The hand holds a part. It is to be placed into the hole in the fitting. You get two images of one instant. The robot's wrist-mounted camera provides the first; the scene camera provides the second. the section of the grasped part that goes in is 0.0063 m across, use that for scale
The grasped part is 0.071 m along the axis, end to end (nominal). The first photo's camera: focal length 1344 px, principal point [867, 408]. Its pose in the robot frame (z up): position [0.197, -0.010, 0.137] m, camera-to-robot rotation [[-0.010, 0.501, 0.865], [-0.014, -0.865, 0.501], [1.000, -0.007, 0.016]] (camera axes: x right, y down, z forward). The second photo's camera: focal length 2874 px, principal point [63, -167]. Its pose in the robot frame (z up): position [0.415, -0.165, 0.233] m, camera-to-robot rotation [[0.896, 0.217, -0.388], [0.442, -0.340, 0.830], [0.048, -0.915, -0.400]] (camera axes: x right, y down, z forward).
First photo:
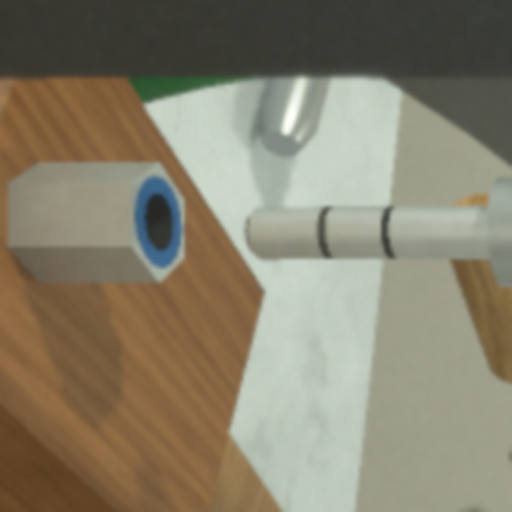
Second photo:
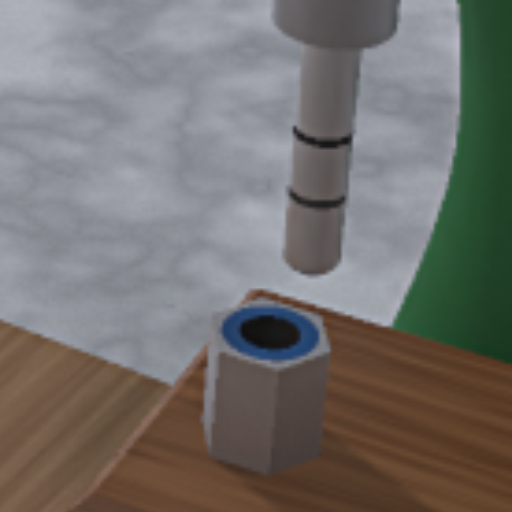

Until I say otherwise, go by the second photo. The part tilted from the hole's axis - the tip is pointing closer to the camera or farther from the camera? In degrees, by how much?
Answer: 0 deg

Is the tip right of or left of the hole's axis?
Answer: Right

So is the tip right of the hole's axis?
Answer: Yes

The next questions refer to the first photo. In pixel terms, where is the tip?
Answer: [252, 233]

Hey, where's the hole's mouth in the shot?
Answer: [158, 222]

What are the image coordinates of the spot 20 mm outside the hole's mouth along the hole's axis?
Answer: [329, 221]

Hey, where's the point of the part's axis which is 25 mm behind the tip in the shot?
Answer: [460, 232]

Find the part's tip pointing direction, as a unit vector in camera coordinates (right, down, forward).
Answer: [-1.00, 0.01, -0.02]

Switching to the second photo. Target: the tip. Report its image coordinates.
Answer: [310, 265]

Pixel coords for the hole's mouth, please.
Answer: [270, 333]

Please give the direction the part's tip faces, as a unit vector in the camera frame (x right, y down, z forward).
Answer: [-0.05, 0.92, 0.40]

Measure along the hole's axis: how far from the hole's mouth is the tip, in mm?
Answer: 9 mm

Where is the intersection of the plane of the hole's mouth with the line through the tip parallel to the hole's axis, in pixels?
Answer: [303, 337]

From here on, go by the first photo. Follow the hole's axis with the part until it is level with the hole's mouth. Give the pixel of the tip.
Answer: [174, 234]

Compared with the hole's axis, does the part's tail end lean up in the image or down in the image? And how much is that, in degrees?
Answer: 0 deg

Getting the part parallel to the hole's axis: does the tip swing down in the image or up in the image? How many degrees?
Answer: 0 deg
